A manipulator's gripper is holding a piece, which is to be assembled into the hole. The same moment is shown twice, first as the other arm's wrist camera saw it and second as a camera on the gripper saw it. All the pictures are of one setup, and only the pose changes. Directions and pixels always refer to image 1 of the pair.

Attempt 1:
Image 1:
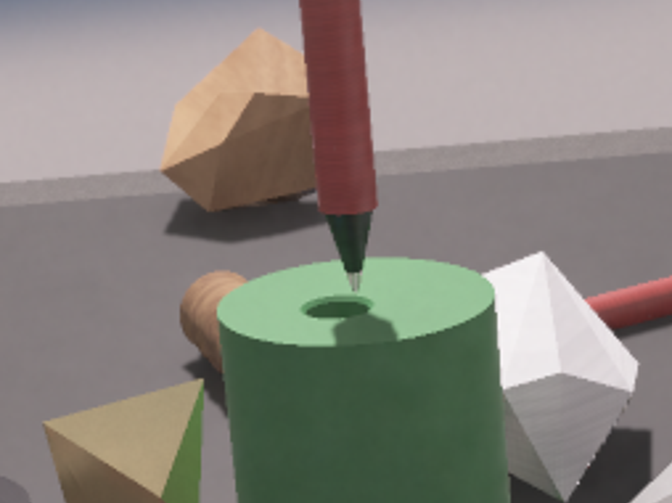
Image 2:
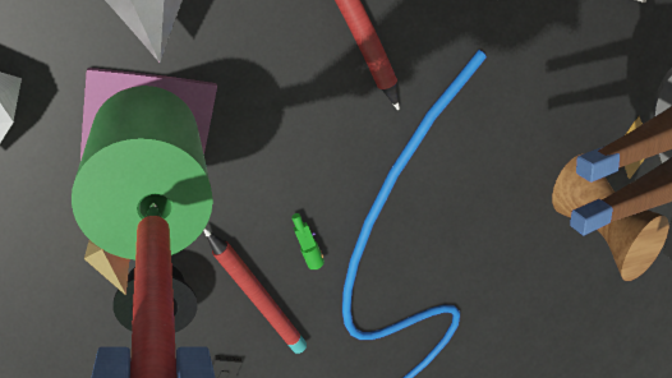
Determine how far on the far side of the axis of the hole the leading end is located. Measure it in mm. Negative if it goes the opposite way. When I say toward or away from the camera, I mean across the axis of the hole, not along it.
-0.1
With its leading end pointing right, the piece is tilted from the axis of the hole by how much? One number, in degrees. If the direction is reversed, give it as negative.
0

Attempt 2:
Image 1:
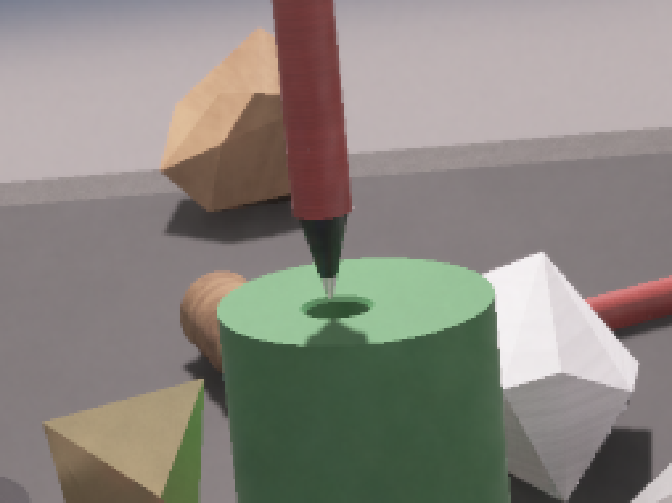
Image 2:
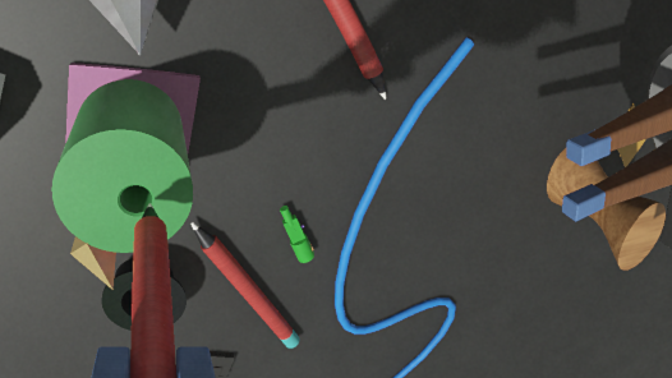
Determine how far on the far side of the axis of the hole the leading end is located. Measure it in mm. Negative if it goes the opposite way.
-4.7
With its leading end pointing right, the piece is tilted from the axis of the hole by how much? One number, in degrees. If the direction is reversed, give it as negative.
0

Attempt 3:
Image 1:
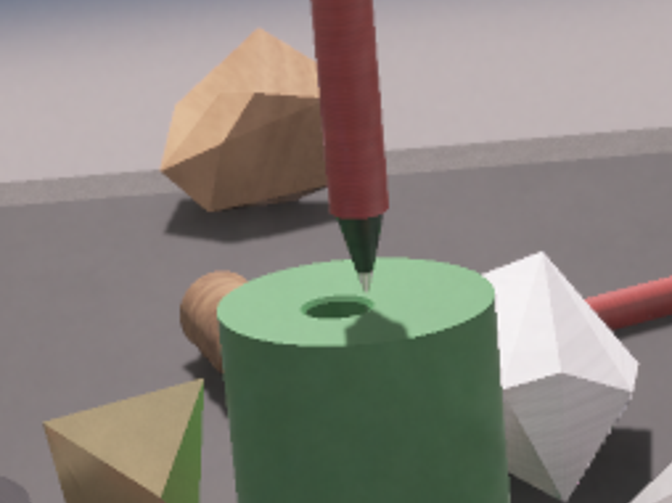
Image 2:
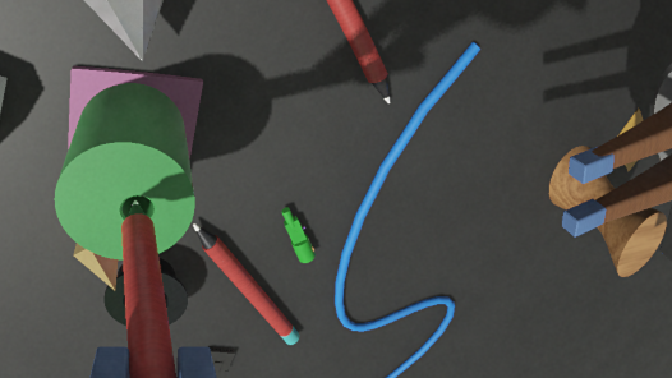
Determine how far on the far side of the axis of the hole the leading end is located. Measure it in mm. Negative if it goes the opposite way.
-0.5
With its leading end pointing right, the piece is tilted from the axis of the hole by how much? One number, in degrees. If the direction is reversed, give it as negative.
0

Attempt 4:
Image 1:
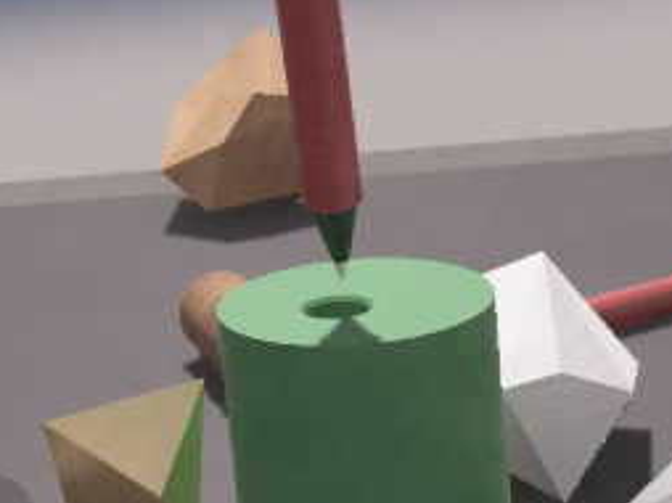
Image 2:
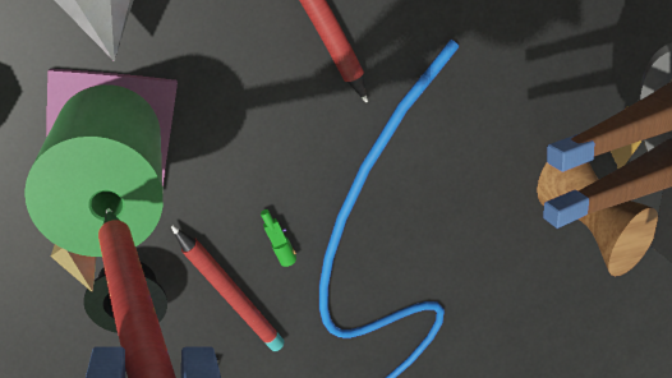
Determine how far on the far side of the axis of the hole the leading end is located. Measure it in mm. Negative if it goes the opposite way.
-1.5
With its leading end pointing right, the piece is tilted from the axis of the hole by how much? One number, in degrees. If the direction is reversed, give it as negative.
2
